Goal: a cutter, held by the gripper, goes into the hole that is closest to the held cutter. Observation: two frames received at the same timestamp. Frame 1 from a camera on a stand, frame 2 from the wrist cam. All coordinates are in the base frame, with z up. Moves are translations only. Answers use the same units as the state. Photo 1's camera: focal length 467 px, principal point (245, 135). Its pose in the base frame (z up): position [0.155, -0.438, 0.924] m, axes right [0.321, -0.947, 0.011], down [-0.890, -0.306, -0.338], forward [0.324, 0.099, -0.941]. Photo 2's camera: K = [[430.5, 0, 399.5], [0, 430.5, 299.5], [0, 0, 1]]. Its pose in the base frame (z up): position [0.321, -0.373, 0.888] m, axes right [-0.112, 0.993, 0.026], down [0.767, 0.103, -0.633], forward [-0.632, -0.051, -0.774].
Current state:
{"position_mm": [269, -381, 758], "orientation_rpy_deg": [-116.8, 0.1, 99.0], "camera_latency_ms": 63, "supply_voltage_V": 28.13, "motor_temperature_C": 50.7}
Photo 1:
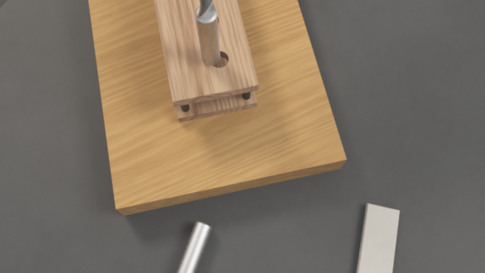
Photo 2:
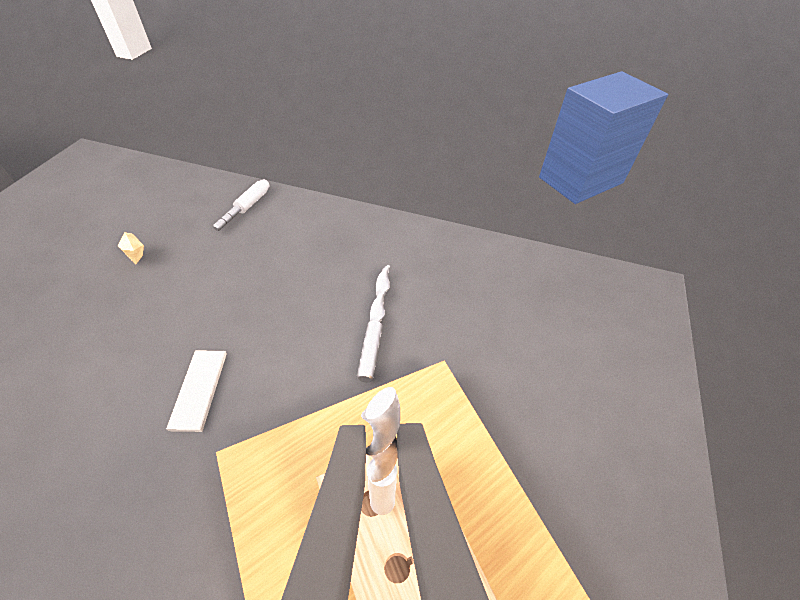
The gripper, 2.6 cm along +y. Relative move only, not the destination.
[0, 26, 0]
